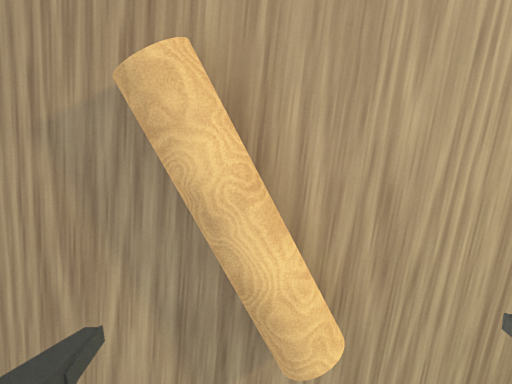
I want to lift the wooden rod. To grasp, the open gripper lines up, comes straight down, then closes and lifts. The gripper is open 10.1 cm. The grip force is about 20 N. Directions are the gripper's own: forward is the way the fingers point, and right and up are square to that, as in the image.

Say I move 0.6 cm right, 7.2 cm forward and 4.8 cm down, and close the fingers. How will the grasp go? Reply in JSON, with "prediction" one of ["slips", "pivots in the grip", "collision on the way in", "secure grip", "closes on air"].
{"prediction": "slips"}

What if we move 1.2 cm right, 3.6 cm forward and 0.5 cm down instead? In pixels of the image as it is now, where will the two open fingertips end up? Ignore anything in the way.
(182, 284) and (463, 275)

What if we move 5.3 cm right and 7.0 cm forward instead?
(286, 235) and (510, 228)

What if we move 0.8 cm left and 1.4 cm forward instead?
(97, 304) and (440, 293)

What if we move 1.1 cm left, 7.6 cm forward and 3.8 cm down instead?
(158, 307) and (362, 301)

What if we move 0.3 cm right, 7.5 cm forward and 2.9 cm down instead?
(184, 291) and (392, 285)
